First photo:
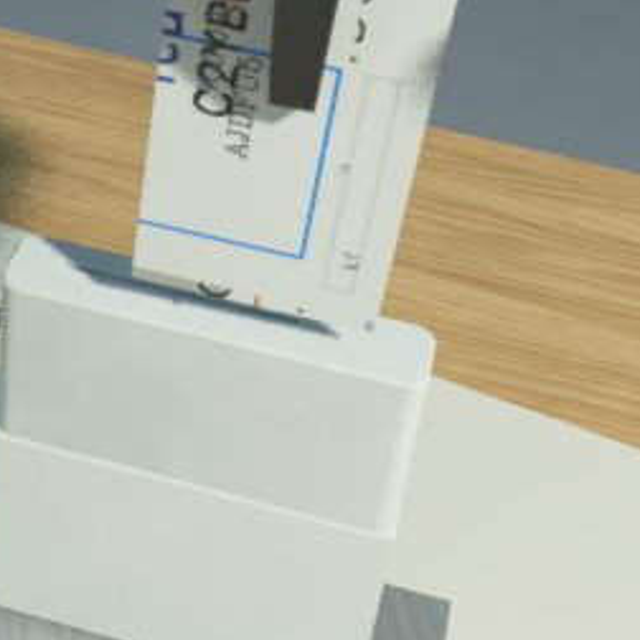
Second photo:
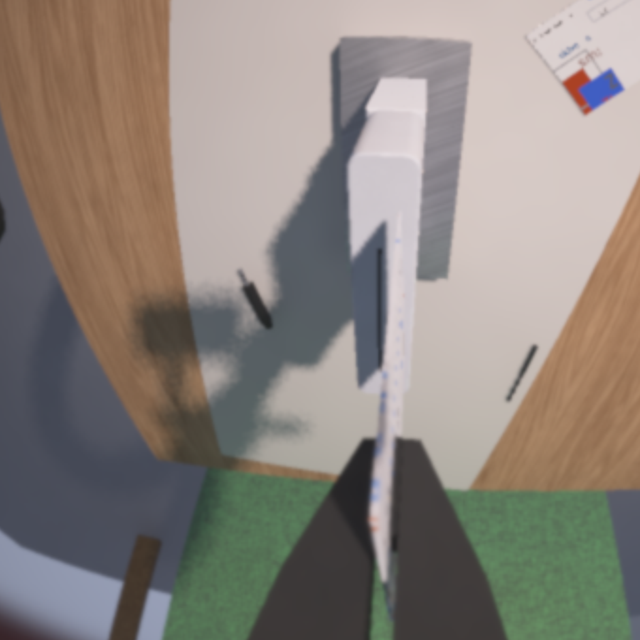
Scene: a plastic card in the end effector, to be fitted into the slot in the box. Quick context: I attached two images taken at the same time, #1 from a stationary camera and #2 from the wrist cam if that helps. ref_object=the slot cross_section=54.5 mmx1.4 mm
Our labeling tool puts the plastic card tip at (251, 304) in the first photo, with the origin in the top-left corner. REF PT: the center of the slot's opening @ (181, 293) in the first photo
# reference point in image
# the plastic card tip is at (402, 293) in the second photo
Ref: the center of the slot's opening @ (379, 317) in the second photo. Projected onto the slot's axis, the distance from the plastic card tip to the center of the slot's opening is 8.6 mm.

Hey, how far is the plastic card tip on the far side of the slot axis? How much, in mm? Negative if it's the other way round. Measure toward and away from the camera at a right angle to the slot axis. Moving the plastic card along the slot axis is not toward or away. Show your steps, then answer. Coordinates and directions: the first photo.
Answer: The first photo: tip at (251, 304), slot at (181, 293)
The second photo: tip at (402, 293), slot at (379, 317)
Let g be the gap along the axis, d the offset away from the first photo's camera, and s the offset to the right in the first photo
s ≈ 15.8 mm
In the first photo it looks -0.4 mm out along the axis: 0.75 g + 0.66 d - 0.02 s = -0.4
In the second photo it looks 5.7 mm across the axis (right is positive): -0.97 d - 0.25 s = 5.7
Solving: g = 8.6 mm, d = -9.9 mm
Answer: -9.9

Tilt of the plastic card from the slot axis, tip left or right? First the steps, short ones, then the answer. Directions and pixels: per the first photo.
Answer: Tip at (251, 304)
50 mm back along its center line: (286, 119)
If it were straight, that would be at (279, 116)
The difference has a component of 7.4 px right
At about 5.0 px/mm, that's 7.4 / 5.0 = 1.5 mm
Its tail end leans asin(1.5 / 50) = 2° that way, so its tip points left
Answer: left

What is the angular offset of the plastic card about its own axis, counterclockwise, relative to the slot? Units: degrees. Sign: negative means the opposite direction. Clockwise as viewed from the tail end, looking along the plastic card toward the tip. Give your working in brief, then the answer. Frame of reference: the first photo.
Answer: Across its tip, its midline runs from (138, 277) to (367, 331)
Matched to the slot, that would run from (139, 274) to (366, 334)
So it's rolled about 3° counterclockwise
Answer: 3

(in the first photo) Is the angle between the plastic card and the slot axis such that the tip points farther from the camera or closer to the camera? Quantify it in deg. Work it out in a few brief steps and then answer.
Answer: Tip at (251, 304)
50 mm back along its center line: (286, 119)
If it were straight, that would be at (279, 116)
The difference has a component of 1.9 px closer to the camera
At about 2.82 px/mm, that's 1.9 / 2.82 = 0.7 mm
Its tail end leans asin(0.7 / 50) = 1° that way, so its tip points farther from the camera
Answer: farther, 1°
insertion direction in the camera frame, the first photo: [-0.08, 0.84, 0.54]
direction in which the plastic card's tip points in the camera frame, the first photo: [-0.11, 0.83, 0.55]
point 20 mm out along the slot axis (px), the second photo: (374, 359)
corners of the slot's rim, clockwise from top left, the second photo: (377, 251), (381, 251), (381, 370), (378, 370)
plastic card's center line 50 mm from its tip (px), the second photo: (393, 428)
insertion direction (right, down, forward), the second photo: [0.03, -0.71, 0.70]
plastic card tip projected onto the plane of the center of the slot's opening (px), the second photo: (403, 277)
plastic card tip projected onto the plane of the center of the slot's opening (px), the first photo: (247, 333)

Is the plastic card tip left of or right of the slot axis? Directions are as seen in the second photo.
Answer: right

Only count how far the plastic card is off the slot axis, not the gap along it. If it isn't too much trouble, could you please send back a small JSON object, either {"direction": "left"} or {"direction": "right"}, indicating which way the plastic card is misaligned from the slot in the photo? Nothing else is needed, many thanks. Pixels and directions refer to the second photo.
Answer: {"direction": "right"}

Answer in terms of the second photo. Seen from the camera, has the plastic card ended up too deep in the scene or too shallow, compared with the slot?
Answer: Too shallow

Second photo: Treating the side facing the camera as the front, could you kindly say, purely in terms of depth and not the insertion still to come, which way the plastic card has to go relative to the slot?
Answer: Toward the back
